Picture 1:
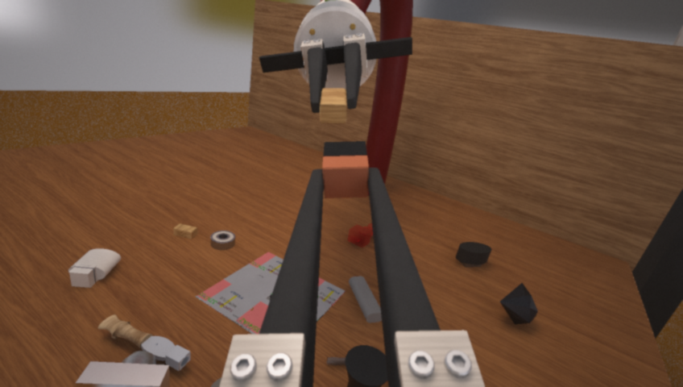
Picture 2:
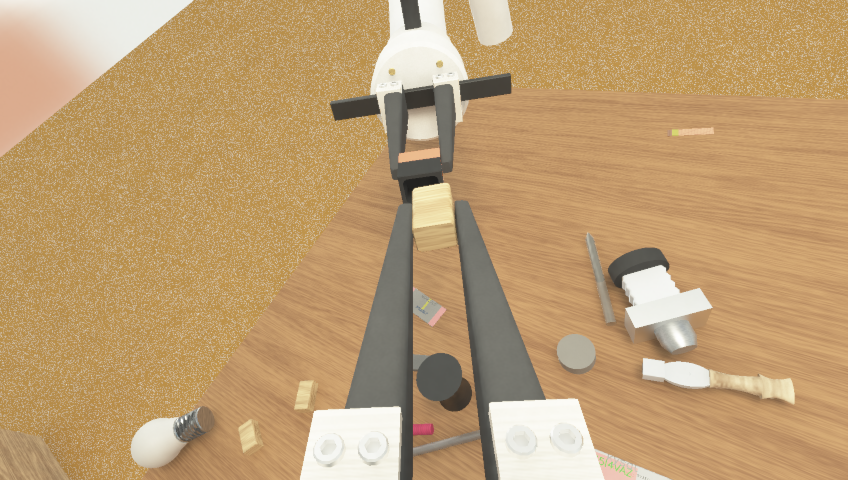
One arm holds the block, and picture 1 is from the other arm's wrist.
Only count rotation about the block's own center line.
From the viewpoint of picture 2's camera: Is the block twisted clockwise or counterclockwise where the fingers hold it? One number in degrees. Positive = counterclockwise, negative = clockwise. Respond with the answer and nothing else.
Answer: 8
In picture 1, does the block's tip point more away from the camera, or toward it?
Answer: toward
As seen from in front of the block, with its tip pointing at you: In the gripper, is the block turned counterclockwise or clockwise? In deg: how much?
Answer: clockwise, 8°
